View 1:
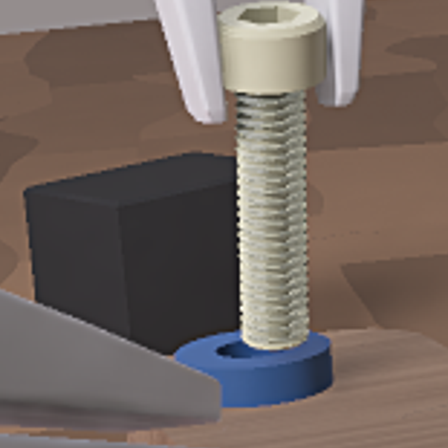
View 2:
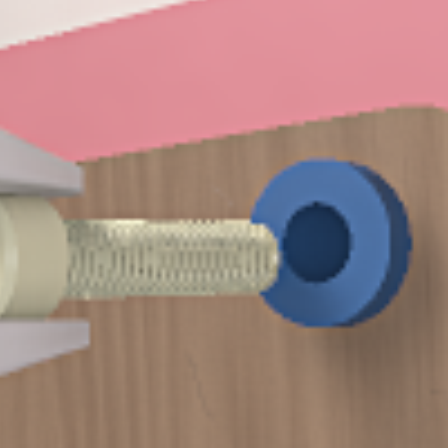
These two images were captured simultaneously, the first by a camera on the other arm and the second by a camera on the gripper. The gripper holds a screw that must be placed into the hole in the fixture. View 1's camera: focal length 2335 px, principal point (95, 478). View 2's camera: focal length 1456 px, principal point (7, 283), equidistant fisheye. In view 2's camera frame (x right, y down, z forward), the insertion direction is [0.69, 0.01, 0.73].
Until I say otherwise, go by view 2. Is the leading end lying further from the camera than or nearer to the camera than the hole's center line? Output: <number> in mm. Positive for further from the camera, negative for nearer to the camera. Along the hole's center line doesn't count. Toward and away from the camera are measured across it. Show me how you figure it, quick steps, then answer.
View 2: leading end at (255, 258), hole at (316, 242)
View 1: leading end at (274, 337), hole at (252, 348)
Let g be the gap along the axis, d the offset away from view 2's camera, and s the offset downward in view 2
s ≈ 2.1 mm
In view 2 it looks 6.6 mm out along the axis: 0.52 g + 0.85 d - 0.01 s = 6.6
In view 1 it looks 1.0 mm out along the axis: 0.97 g - 0.24 d + 0.02 s = 1.0
Solving: g = 2.5 mm, d = 6.2 mm
Final answer: 6.2
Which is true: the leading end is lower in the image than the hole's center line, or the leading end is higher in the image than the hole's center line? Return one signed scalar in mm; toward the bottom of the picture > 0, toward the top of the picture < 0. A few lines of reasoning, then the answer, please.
Leading end at (255, 258), hole at (316, 242)
Gap along the axis ≈ 2.5 mm
Pushed straight in, it lands at (267, 258)
Its miss has a component of 18.7 px toward the bottom of the picture
Scale that way ≈ 9.08 px/mm
Offset = 18.7 / 9.08 = 2.1 mm
Final answer: 2.1
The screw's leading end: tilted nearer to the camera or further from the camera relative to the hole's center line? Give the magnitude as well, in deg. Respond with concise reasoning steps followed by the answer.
Leading end at (255, 258)
30 mm back along its center line: (39, 258)
If it were straight, that would be at (78, 249)
The difference has a component of 41.8 px further from the camera
At about 7.87 px/mm, that's 41.8 / 7.87 = 5.3 mm
Its rear end leans asin(5.3 / 30) = 10° that way, so its leading end points nearer to the camera
Final answer: 10° nearer
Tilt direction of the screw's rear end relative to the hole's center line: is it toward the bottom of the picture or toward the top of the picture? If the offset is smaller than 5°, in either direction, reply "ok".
ok
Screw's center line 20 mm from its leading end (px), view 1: (271, 173)
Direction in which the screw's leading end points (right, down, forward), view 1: [0.05, 0.89, 0.45]
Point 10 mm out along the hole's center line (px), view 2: (266, 239)
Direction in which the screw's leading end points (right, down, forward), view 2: [0.81, -0.01, 0.59]
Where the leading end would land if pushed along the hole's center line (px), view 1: (276, 358)
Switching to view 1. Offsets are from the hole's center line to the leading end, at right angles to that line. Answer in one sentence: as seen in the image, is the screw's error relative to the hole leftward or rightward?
Its error is rightward.
